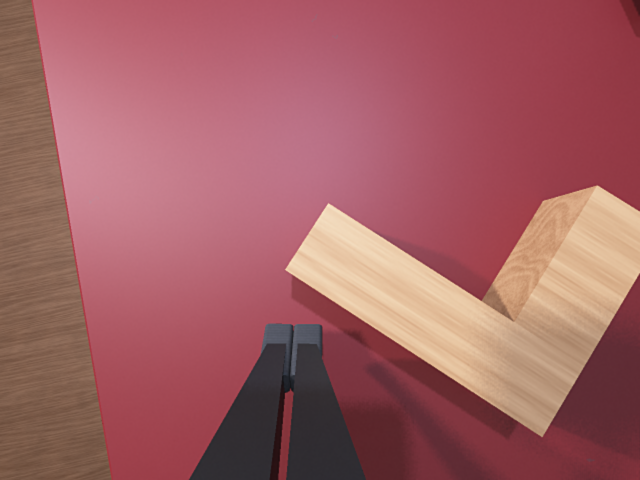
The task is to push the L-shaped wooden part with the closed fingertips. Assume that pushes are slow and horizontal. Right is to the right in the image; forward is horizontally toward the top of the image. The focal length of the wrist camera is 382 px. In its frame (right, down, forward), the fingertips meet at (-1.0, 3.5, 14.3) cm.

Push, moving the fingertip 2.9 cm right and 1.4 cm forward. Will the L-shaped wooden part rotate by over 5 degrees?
Yes.

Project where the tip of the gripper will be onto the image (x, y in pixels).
(372, 293)
